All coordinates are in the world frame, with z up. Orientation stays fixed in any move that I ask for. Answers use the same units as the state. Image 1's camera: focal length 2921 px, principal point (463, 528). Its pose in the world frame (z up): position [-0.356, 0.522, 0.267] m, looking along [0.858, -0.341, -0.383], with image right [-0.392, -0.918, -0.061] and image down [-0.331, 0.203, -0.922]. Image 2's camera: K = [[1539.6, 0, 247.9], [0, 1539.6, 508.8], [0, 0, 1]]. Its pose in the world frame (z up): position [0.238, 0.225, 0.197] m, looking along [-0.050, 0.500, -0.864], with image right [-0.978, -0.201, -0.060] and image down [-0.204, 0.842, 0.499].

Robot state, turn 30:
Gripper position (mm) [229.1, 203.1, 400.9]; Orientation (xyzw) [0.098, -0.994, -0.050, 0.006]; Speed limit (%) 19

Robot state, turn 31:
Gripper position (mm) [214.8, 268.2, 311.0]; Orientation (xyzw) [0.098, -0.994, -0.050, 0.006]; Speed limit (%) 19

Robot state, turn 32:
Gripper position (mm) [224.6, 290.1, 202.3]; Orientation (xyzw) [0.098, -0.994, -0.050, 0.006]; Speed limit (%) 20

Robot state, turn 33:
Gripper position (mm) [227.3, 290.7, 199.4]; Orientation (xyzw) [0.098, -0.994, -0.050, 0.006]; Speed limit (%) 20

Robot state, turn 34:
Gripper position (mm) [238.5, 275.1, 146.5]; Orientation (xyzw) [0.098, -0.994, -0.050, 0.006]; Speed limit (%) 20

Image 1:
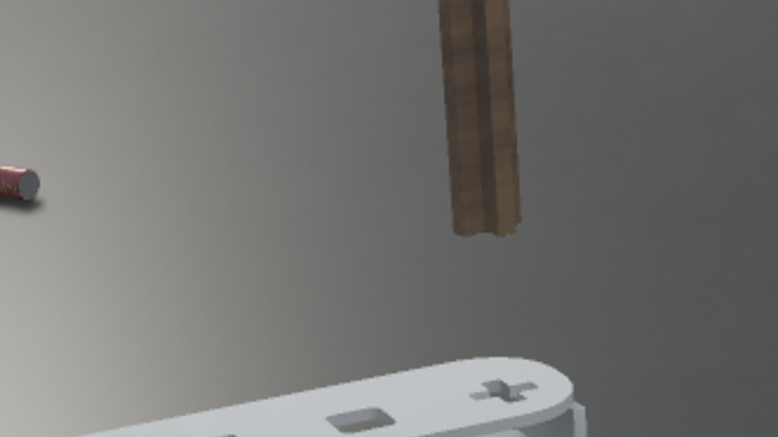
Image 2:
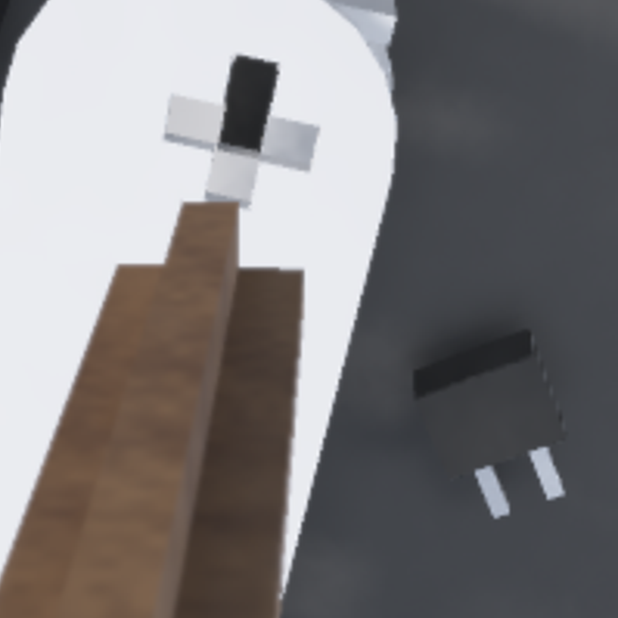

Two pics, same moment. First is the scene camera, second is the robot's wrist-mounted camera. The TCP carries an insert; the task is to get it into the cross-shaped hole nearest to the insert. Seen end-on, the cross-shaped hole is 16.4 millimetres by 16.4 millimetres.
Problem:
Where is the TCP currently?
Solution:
[238.5, 275.1, 146.5]
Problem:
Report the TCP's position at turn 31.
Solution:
[214.8, 268.2, 311.0]
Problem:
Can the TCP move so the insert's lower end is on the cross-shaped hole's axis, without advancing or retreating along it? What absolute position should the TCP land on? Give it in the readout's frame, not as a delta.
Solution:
[238.8, 273.4, 146.5]
